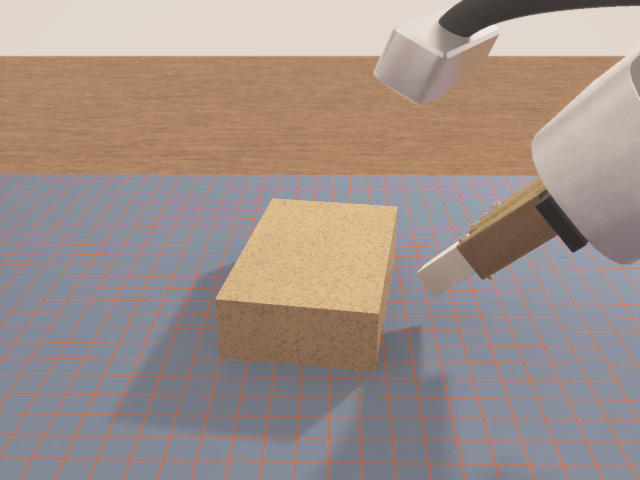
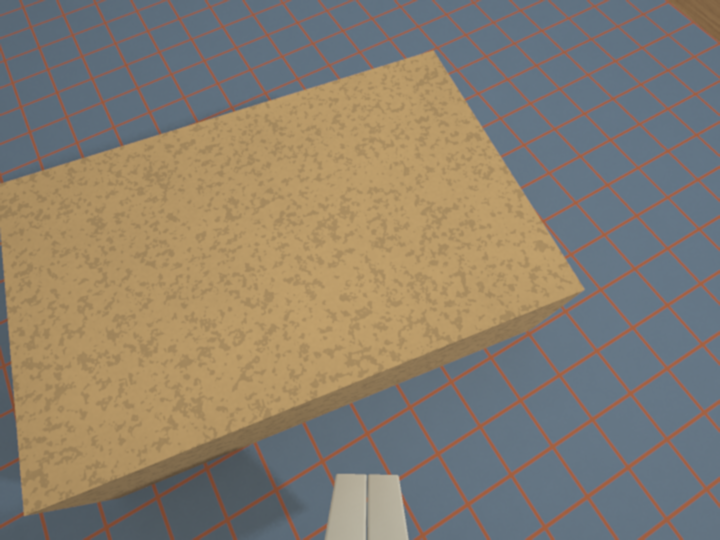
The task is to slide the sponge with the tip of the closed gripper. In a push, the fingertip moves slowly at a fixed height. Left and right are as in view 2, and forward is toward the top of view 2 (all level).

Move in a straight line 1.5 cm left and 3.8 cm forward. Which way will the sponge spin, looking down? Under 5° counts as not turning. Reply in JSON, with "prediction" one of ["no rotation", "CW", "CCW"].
{"prediction": "no rotation"}
